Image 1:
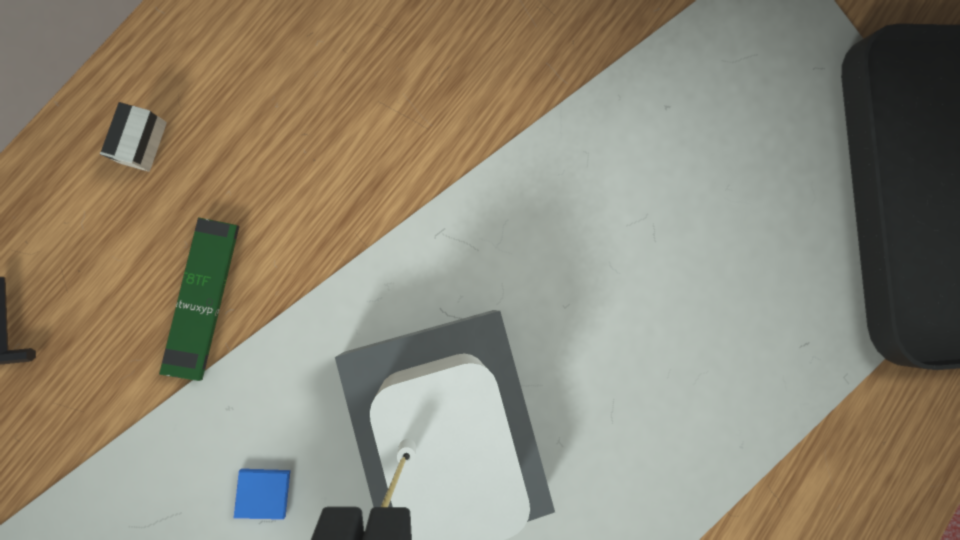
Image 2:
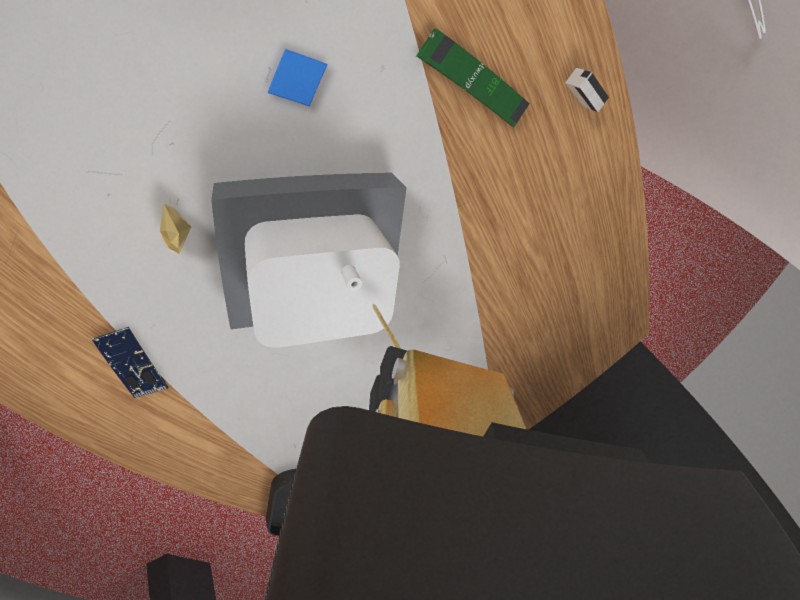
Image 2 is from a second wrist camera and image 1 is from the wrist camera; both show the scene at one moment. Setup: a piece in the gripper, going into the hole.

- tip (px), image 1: [404, 457]
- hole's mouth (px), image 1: [406, 456]
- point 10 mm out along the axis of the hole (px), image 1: [405, 466]
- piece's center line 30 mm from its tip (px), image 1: [386, 501]
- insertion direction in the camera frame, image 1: [-0.12, 0.07, 0.99]
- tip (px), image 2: [372, 303]
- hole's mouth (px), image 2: [354, 284]
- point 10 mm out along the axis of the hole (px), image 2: [361, 298]
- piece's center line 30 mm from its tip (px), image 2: [396, 345]
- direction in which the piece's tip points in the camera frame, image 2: [-0.33, -0.48, 0.81]
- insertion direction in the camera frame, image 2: [-0.35, -0.59, 0.73]
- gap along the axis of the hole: 13.4 mm
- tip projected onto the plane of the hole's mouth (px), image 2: [363, 285]
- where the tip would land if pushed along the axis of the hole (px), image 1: [405, 445]
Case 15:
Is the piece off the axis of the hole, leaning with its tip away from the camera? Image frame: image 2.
yes
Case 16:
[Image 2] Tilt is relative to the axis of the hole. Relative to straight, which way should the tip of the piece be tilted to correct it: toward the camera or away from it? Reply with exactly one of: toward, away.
toward
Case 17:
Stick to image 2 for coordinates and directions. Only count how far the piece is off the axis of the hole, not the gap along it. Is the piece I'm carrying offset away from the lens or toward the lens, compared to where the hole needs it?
It's offset away from the lens.
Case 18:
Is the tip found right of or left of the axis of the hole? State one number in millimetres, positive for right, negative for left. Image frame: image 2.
3.3
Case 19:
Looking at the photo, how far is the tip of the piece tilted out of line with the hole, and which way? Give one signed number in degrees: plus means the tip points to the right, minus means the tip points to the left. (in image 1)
6°
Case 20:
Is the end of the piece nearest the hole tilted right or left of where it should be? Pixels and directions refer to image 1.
right
